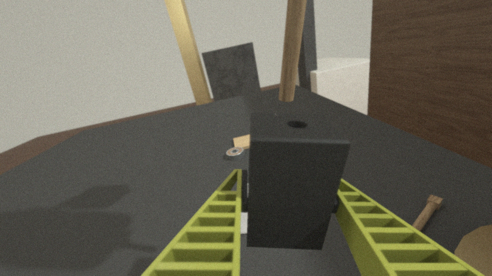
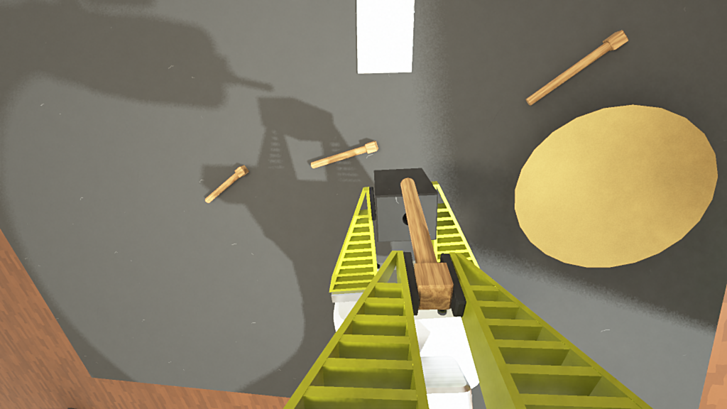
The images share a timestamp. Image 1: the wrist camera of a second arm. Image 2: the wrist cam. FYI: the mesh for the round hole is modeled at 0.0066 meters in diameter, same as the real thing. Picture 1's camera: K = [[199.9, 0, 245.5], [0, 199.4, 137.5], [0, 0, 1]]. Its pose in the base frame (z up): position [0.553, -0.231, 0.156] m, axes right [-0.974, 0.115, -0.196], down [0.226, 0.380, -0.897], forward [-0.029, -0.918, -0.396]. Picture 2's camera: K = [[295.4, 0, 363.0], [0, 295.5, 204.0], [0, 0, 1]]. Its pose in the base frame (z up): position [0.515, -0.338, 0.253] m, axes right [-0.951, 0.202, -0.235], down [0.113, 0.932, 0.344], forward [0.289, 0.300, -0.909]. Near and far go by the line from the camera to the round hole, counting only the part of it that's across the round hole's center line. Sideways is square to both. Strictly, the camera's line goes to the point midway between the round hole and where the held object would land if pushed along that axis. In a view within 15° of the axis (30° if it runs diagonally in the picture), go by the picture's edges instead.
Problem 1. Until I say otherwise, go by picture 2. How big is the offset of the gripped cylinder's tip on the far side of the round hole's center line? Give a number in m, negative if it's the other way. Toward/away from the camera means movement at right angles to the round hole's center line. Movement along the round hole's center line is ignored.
-0.017
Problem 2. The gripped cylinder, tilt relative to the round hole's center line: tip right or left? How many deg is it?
3.1° right
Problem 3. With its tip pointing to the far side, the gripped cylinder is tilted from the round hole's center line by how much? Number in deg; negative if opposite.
-6.9
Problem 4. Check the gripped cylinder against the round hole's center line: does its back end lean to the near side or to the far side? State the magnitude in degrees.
6.9° to the far side
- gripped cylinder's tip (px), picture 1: [285, 99]
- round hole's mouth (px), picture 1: [296, 124]
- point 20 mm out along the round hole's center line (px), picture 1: [306, 56]
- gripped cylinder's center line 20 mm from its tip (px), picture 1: [292, 42]
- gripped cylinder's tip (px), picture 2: [407, 184]
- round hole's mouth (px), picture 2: [409, 218]
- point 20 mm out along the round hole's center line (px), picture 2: [416, 240]
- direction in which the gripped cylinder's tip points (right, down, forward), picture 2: [0.03, -0.48, 0.88]
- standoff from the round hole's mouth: 0.004 m
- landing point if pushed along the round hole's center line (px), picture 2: [406, 181]
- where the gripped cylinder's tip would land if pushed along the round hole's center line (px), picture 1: [285, 108]
